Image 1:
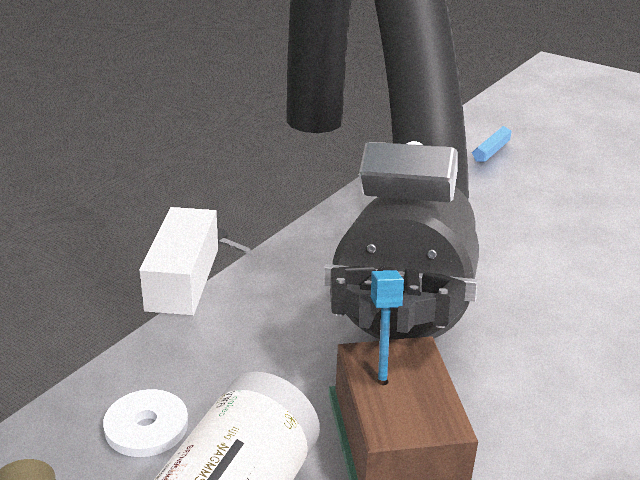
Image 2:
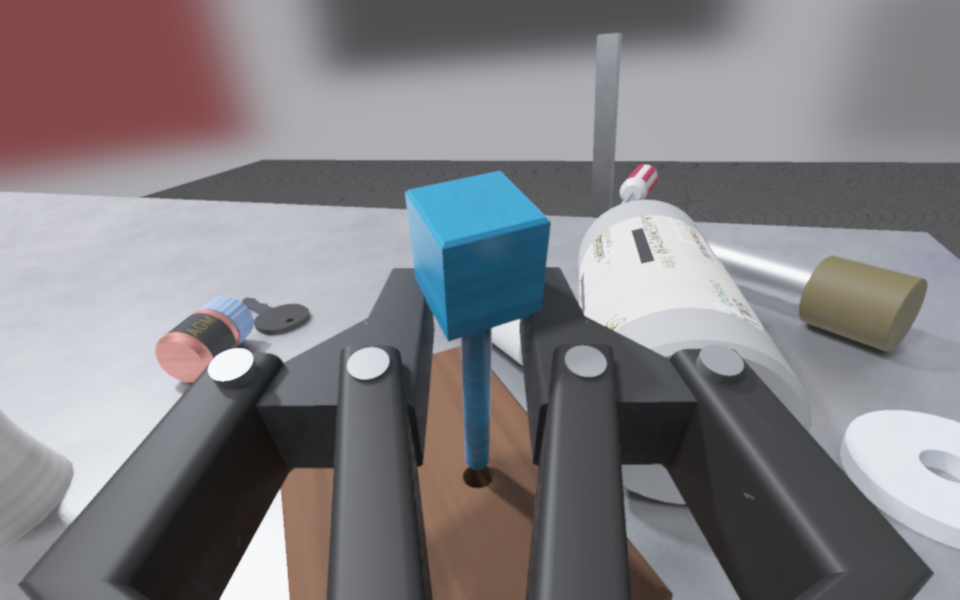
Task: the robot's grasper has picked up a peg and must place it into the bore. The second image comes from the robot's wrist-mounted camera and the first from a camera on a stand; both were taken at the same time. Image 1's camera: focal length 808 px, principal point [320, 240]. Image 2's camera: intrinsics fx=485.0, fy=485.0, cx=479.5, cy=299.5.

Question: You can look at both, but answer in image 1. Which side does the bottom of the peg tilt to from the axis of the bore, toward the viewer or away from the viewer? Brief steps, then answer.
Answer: Bottom at [382, 378]
50 mm back along its center line: [386, 288]
If it were straight, that would be at [389, 301]
The difference has a component of 14.8 px away from the viewer
At about 1.18 px/mm, that's 14.8 / 1.18 = 12.5 mm
Its back end leans asin(12.5 / 50) = 14° that way, so its bottom points toward the viewer
So: toward
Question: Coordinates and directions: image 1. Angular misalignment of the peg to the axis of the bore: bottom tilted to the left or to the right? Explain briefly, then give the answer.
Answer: Bottom at [382, 378]
50 mm back along its center line: [386, 288]
If it were straight, that would be at [389, 301]
The difference has a component of 3.8 px to the left
At about 2.03 px/mm, that's 3.8 / 2.03 = 1.9 mm
Its back end leans asin(1.9 / 50) = 2° that way, so its bottom points to the right
So: right
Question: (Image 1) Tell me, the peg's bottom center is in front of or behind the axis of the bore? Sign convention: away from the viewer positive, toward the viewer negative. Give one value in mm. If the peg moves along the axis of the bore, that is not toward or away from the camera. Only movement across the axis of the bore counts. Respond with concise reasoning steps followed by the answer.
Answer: Image 1: bottom at [382, 378], bore at [382, 381]
Image 2: bottom at [477, 458], bore at [478, 475]
Let g be the gap along the axis, d the offset away from image 1's camera, and s the offset to the right in image 1
s ≈ -0.2 mm
In image 1 it looks 1.4 mm out along the axis: 0.75 g + 0.67 d = 1.4
In image 2 it looks 3.2 mm out along the axis: 0.68 g - 0.73 d - 0.03 s = 3.2
Solving: g = 3.2 mm, d = -1.4 mm
So: -1.4
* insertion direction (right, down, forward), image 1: [-0.03, 0.85, 0.53]
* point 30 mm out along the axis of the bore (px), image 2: [465, 348]
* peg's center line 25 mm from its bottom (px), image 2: [476, 377]
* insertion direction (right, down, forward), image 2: [0.07, 0.88, 0.46]
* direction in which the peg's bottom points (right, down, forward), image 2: [0.00, 0.75, 0.67]
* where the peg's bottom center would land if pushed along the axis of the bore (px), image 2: [478, 469]
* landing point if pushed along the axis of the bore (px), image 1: [382, 382]
